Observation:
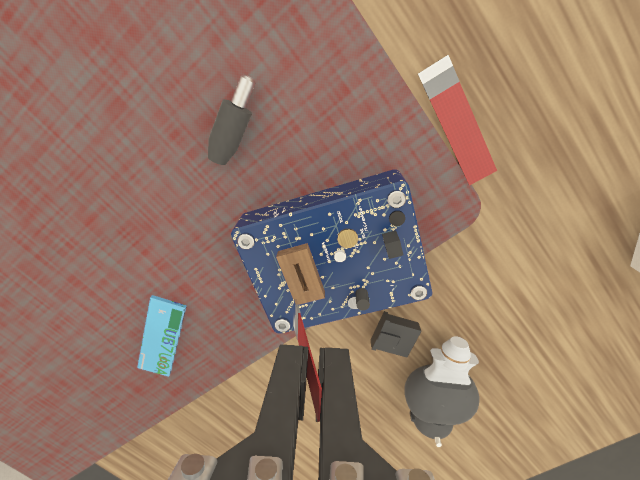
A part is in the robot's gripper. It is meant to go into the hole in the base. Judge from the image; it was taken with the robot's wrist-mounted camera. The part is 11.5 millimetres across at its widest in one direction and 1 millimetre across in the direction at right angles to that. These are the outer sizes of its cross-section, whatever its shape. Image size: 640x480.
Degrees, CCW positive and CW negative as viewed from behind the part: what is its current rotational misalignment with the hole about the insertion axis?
-21°
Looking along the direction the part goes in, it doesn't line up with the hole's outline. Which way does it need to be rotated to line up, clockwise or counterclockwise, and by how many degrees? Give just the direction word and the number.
counterclockwise 21
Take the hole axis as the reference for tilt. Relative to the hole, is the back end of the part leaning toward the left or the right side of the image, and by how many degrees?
Toward the right side, 13 degrees
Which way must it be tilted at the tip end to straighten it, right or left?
right
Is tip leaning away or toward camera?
away
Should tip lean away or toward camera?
toward
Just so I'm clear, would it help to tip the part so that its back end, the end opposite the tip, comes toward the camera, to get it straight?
No
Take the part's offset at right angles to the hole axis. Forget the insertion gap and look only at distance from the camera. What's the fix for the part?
Move it toward the camera.
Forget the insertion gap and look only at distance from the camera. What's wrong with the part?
Too far from the camera.
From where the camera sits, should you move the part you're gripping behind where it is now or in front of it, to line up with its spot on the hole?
In front
